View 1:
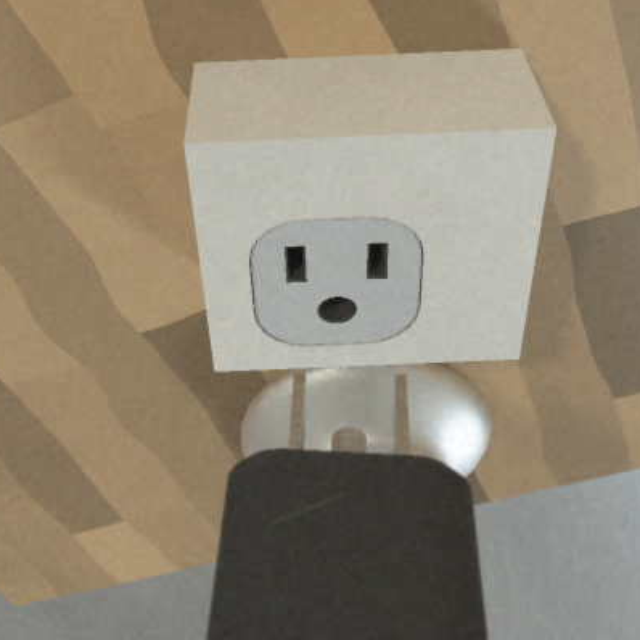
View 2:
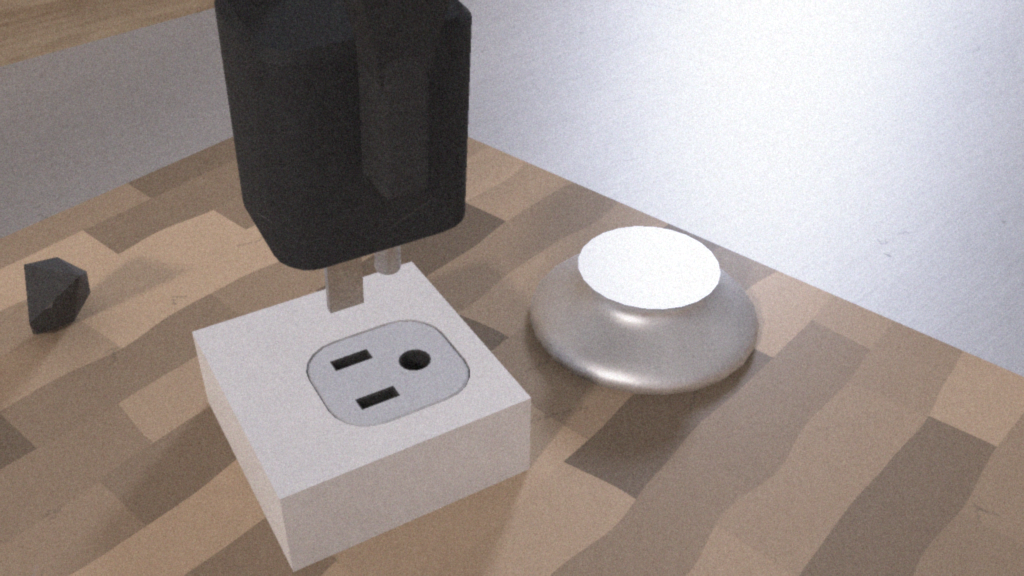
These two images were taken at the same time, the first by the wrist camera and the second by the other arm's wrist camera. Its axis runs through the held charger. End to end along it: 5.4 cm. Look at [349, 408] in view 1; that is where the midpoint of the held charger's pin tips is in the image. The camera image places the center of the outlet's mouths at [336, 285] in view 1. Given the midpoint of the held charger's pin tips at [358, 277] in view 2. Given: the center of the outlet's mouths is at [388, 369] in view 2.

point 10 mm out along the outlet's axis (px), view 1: [341, 338]
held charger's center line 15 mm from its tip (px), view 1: [347, 525]
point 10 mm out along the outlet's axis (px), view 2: [384, 330]
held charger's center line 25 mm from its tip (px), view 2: [352, 163]
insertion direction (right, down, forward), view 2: [0.00, 0.80, 0.60]
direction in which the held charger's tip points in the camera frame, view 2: [-0.05, 0.75, 0.66]
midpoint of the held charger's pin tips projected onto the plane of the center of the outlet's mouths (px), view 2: [368, 376]
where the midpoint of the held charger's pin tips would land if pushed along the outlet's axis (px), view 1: [337, 267]
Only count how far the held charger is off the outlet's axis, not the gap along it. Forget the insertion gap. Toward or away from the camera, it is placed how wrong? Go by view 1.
Too much toward the camera
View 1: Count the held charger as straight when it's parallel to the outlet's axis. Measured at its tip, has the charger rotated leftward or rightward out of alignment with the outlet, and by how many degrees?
Rightward, 5°
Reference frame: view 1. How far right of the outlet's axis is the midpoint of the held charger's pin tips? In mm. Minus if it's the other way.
0
